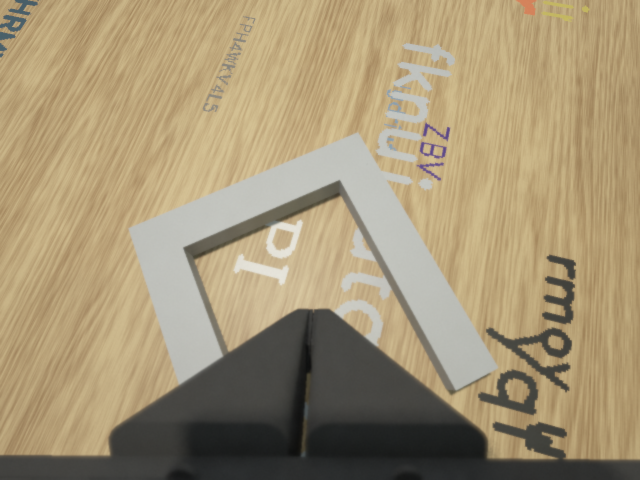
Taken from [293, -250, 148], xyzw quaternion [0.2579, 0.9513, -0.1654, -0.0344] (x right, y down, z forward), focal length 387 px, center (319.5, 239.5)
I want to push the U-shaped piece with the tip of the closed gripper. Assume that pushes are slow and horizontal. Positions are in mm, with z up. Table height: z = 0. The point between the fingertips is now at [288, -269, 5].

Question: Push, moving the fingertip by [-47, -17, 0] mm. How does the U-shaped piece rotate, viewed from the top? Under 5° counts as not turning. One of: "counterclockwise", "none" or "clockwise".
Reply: counterclockwise

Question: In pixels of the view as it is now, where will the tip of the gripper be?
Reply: [395, 223]
